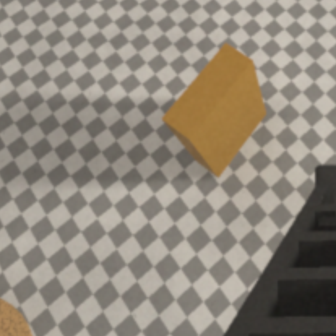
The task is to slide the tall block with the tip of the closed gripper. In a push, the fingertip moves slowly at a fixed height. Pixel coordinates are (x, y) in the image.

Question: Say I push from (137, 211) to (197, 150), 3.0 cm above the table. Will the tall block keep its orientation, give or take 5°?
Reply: Yes.
